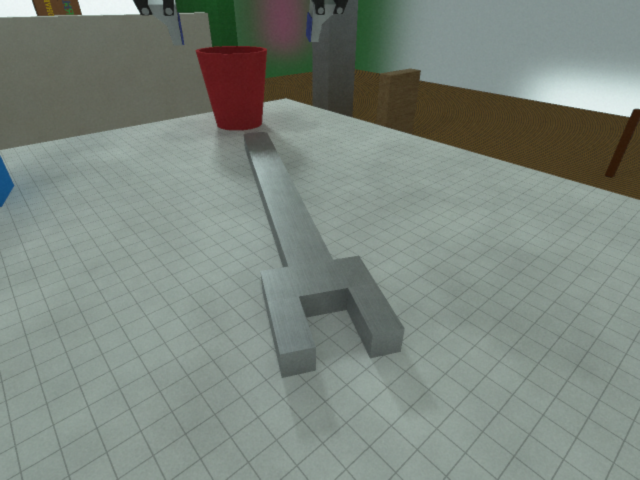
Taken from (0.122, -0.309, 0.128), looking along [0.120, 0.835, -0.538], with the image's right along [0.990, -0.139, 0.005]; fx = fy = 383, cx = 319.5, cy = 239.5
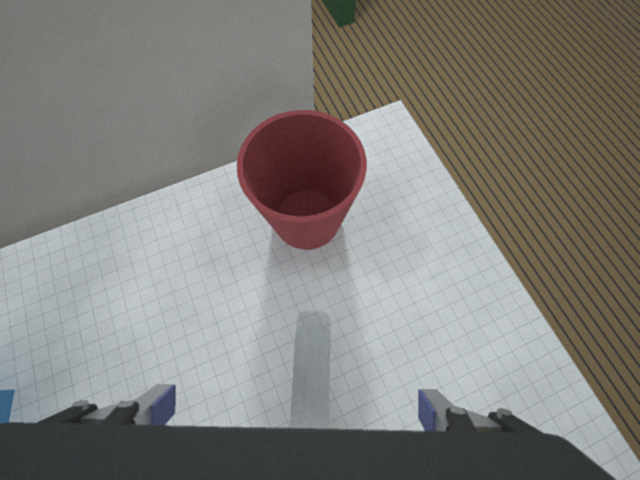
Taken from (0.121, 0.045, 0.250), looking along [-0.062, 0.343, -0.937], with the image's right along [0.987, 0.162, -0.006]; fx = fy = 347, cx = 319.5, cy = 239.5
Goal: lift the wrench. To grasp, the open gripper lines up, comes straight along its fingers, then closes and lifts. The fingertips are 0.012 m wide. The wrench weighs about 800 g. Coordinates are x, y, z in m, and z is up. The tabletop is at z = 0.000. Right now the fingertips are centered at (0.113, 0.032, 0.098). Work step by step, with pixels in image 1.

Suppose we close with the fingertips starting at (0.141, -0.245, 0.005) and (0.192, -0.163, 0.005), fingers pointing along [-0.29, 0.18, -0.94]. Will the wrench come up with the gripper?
Open fingertips: (350, 451) and (414, 279)
Their height above the table: 0.005 m
Way in: clear.
The fingers overlap it by 0.009 m from their tips.
They meet a corner or a slope.
That's too steep for friction to hold.
Answer: No.
